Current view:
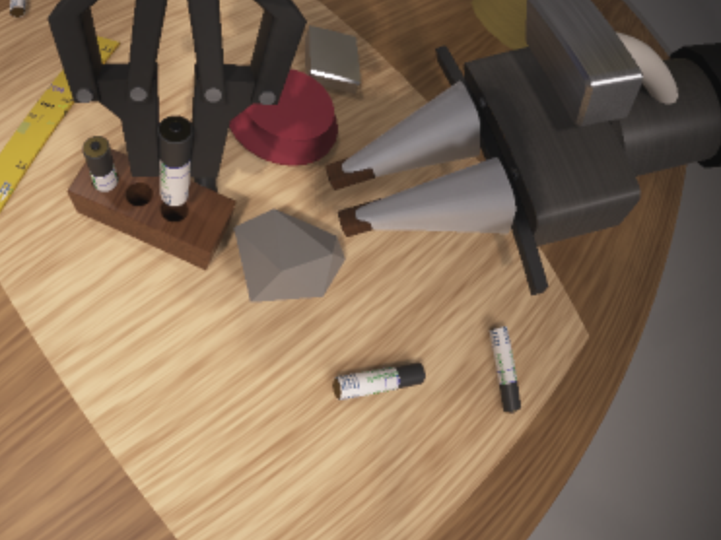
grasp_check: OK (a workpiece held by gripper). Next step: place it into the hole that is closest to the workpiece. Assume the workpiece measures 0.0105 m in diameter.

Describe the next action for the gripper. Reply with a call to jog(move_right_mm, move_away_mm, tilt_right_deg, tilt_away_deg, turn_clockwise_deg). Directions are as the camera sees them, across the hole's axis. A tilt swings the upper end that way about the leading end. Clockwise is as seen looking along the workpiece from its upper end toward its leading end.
jog(0.1, 0.3, 0, 0, 0)

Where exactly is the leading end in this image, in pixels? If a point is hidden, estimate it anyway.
[174, 194]

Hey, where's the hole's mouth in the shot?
[174, 208]

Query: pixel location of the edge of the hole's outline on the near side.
[174, 221]

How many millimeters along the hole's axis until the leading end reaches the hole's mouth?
14 mm

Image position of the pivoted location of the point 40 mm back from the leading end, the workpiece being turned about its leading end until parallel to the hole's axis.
[175, 135]

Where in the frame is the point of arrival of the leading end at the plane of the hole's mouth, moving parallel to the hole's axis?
[174, 209]
